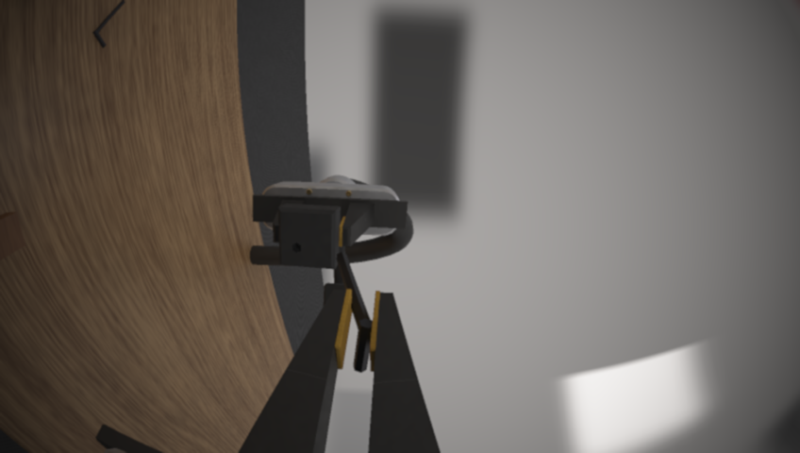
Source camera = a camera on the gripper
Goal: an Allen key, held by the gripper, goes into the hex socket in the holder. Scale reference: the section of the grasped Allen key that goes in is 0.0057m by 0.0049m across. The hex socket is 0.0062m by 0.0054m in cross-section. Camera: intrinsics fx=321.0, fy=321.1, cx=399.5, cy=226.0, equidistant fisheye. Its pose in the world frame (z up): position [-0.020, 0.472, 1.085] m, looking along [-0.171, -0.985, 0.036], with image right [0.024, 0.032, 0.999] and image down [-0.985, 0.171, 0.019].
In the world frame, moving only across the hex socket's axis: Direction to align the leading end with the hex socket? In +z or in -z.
-z
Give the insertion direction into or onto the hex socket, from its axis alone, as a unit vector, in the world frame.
[0.04, -1.00, 0.02]
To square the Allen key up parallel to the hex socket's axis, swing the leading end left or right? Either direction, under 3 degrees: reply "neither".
right
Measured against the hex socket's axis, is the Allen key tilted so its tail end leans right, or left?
right
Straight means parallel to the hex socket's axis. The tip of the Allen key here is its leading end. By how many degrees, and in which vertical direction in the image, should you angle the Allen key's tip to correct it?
10° down
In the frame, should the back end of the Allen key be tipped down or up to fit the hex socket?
up
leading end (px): (341, 256)
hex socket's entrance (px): (296, 247)
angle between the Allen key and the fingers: 18 degrees
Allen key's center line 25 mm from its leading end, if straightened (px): (332, 273)
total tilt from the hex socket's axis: 20 degrees
